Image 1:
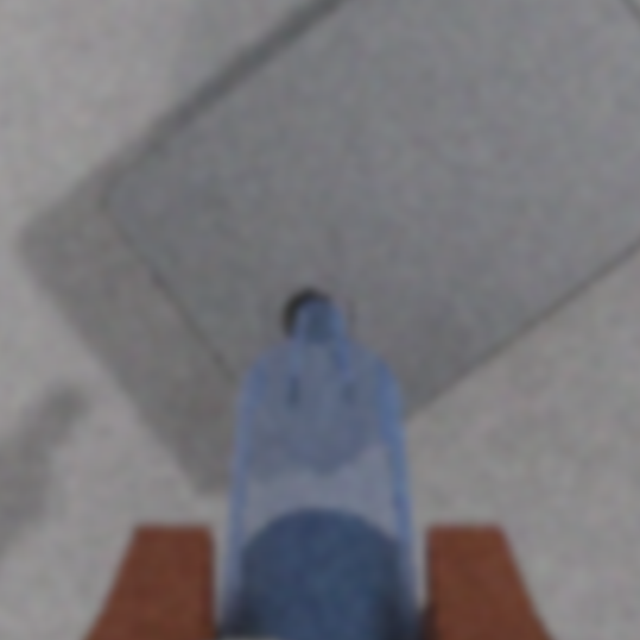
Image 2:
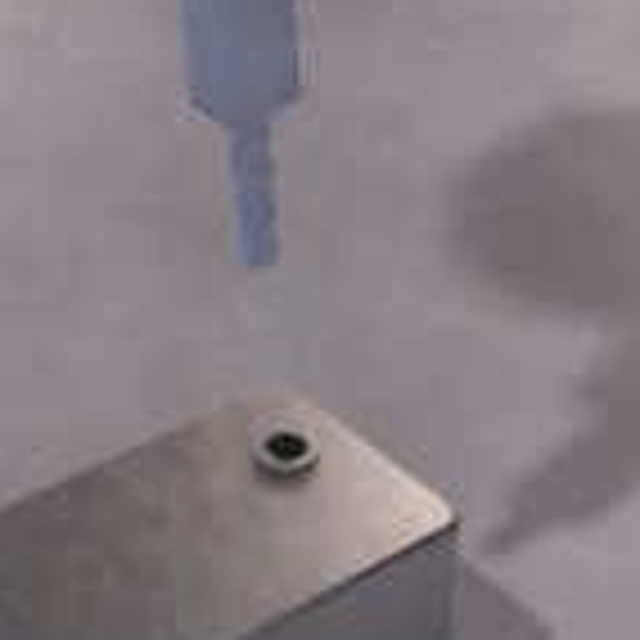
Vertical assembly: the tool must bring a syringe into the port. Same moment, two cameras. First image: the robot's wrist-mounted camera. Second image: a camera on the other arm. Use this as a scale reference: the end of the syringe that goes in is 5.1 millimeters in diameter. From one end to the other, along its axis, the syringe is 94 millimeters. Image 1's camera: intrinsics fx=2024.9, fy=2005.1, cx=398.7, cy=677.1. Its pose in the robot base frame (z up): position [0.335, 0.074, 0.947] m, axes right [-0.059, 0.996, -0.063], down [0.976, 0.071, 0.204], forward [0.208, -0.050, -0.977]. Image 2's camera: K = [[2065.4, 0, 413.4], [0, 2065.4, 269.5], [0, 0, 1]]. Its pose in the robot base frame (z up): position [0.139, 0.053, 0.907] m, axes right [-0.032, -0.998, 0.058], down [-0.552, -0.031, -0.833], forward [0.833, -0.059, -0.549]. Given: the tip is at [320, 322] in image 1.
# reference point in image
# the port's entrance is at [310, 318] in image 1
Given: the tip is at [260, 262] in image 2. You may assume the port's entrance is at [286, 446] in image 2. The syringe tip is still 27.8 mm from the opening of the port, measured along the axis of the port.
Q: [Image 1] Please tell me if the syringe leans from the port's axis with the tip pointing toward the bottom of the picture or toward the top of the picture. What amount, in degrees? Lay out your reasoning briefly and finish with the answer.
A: Tip at [320, 322]
50 mm back along its center line: [319, 592]
If it were straight, that would be at [236, 348]
The difference has a component of 248.4 px toward the bottom of the picture
At about 16.03 px/mm, that's 248.4 / 16.03 = 15.5 mm
Its rear end leans asin(15.5 / 50) = 18° that way, so its tip points toward the top of the picture
Answer: up, 18 deg

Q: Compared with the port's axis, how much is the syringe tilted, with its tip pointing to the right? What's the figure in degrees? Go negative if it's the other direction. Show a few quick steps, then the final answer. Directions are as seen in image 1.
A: Tip at [320, 322]
50 mm back along its center line: [319, 592]
If it were straight, that would be at [236, 348]
The difference has a component of 75.1 px to the right
At about 16.1 px/mm, that's 75.1 / 16.1 = 4.7 mm
Its rear end leans asin(4.7 / 50) = 5° that way, so its tip points to the left
Answer: -5

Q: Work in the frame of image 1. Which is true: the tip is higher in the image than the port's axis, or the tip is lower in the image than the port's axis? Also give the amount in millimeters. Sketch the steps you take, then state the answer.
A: Tip at [320, 322], port at [310, 318]
Gap along the axis ≈ 27.8 mm
Pushed straight in, it lands at [348, 314]
Its miss has a component of 4.2 px toward the top of the picture
Scale that way ≈ 10.26 px/mm
Offset = 4.2 / 10.26 = 0.4 mm
Answer: higher, 0.4 mm
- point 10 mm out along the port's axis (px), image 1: [298, 321]
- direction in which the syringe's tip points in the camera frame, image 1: [-0.03, -0.50, 0.87]
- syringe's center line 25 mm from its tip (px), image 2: [241, 52]
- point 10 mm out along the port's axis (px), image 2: [288, 382]
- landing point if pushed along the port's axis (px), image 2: [256, 449]

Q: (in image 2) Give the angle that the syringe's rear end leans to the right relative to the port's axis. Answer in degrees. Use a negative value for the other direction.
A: -6

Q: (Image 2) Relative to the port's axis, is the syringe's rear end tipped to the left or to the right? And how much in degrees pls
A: left, 6 deg
